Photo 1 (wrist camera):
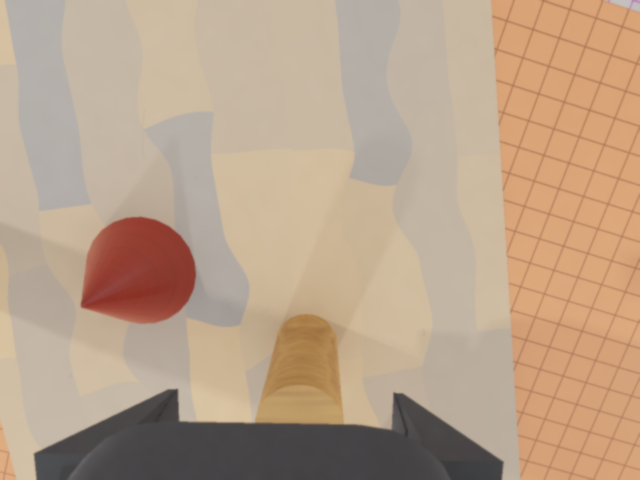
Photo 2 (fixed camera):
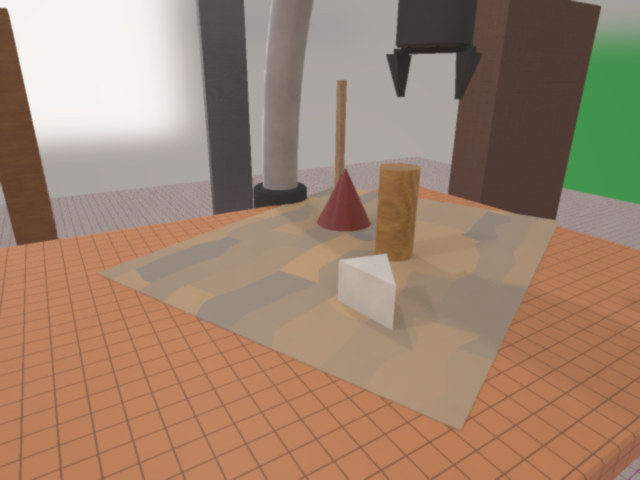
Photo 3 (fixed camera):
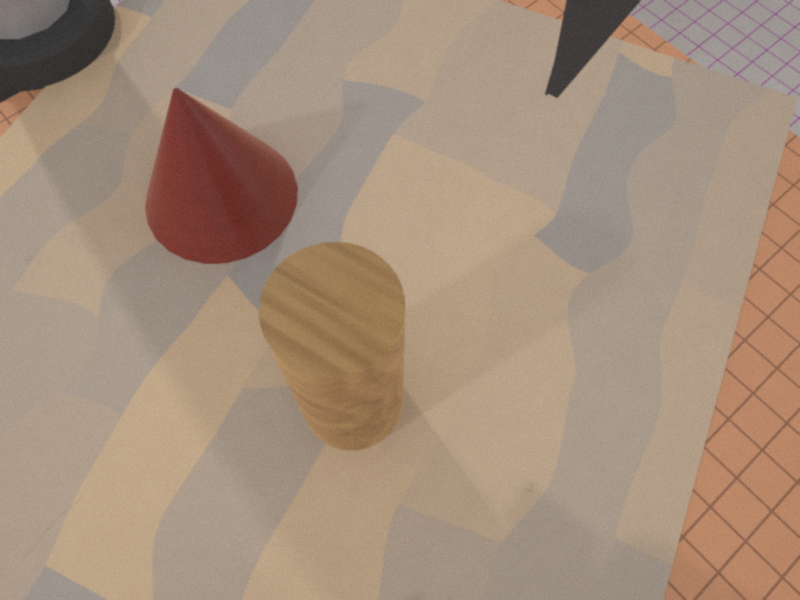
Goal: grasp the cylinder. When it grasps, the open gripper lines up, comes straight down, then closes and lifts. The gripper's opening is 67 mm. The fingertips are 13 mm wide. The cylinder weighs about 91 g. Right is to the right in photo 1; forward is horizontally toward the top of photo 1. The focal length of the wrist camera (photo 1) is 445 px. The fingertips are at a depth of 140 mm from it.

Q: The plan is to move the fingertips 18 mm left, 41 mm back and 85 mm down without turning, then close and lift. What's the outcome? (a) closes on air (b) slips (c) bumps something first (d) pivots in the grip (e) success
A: c

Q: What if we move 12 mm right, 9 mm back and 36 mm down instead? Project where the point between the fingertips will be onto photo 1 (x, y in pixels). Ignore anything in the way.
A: (322, 380)

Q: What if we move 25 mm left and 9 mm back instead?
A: (208, 434)

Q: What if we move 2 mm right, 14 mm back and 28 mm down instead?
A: (296, 402)

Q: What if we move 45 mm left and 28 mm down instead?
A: (173, 367)
